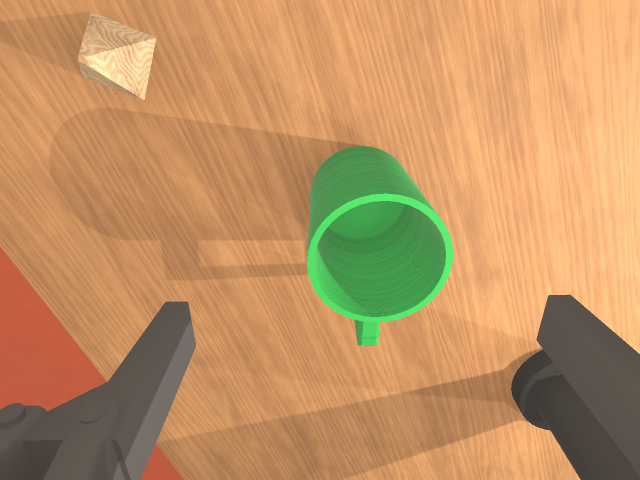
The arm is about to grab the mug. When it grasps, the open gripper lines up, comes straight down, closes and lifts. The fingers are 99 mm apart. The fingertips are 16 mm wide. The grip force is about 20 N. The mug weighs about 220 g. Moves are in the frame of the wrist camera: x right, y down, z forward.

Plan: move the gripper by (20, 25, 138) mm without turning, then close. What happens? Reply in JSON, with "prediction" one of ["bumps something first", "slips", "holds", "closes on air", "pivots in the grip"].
{"prediction": "holds"}

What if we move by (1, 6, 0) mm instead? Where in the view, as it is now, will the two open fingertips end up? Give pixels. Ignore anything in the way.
(195, 345) and (545, 339)

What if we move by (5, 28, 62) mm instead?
(249, 358) and (476, 354)
